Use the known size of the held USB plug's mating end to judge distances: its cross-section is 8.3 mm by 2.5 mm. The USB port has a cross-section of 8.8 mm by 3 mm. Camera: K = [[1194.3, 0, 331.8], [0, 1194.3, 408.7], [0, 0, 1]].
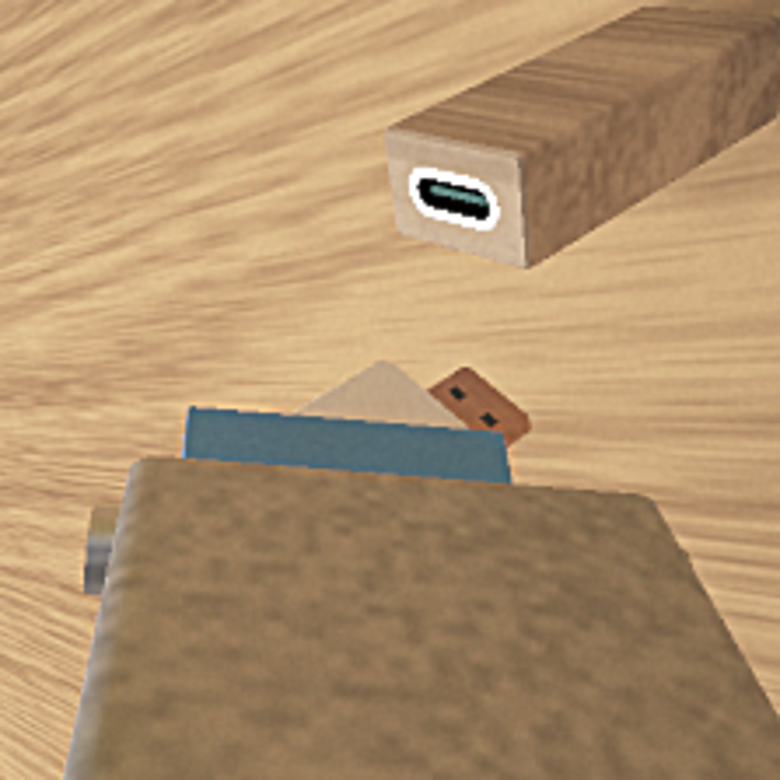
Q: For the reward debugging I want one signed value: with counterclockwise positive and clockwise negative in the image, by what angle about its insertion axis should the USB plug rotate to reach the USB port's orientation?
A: 24°
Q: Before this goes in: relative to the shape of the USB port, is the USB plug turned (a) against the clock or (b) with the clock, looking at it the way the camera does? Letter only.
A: b
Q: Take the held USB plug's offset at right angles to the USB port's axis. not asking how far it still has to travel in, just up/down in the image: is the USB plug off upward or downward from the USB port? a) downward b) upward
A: a
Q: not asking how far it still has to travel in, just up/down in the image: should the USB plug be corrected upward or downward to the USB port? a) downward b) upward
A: b
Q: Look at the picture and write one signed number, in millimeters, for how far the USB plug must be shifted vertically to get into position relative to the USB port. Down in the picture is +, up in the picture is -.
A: -16.8 mm
